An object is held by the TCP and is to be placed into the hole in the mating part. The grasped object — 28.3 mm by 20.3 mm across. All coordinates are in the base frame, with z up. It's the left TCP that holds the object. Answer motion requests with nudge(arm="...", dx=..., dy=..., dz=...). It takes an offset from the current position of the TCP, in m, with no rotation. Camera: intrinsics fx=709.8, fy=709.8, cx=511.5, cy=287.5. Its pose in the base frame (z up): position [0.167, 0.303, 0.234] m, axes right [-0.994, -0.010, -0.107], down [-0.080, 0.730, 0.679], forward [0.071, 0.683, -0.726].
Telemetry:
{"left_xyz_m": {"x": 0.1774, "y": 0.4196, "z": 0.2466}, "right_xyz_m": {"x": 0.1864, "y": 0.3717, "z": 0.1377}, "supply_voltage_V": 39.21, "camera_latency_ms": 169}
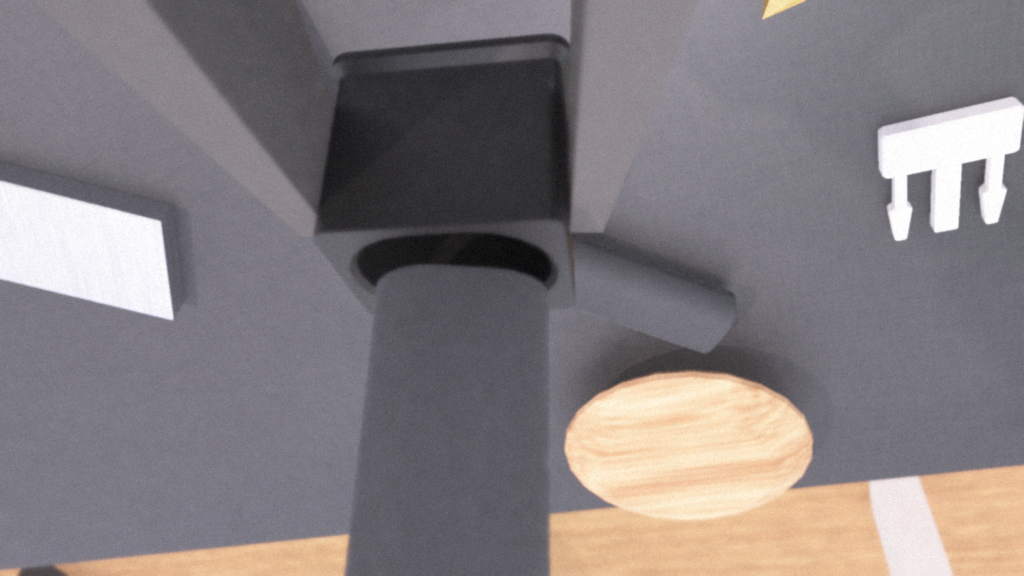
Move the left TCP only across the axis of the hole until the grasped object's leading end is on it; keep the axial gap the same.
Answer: nudge(arm="left", dx=0.0013, dy=-0.0034, dz=0.0014)

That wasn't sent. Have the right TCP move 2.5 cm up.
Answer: nudge(arm="right", dx=0.0000, dy=0.0000, dz=0.0250)
